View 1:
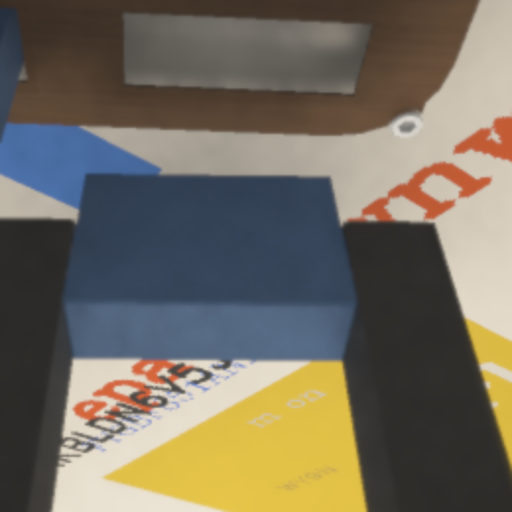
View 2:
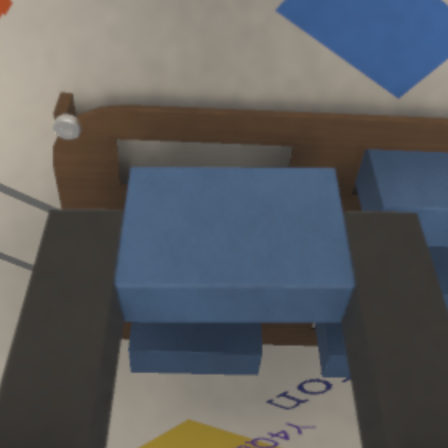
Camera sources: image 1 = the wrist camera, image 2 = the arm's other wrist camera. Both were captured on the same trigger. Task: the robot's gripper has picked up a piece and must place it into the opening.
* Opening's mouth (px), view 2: (203, 169)
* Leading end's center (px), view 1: (207, 203)
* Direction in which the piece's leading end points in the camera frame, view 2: [0.00, -0.73, 0.69]

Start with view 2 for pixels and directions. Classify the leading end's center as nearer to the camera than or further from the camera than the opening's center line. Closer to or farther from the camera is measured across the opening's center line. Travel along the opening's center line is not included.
Nearer

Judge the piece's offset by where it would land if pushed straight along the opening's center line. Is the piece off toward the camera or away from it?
toward
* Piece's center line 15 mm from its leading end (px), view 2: (233, 252)
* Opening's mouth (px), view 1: (244, 59)
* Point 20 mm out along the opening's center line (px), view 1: (251, 141)

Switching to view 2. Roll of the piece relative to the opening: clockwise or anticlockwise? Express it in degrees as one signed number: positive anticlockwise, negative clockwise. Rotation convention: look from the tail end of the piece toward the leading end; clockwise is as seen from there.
2
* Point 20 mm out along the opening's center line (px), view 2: (201, 234)
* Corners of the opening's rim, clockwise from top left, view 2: (115, 141), (293, 148), (284, 194), (119, 188)
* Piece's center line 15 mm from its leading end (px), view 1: (208, 273)

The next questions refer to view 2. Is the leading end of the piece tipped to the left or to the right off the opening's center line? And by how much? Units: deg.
0°

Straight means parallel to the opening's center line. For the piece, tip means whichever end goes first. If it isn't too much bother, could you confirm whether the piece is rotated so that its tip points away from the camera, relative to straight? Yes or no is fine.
No

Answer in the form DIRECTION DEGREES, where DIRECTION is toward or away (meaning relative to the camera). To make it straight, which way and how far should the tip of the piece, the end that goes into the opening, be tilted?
away 5
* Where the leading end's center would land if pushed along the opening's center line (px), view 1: (206, 121)
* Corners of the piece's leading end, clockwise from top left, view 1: (85, 171), (330, 174), (320, 232), (92, 229)
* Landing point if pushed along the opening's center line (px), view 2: (231, 123)
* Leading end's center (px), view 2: (232, 187)
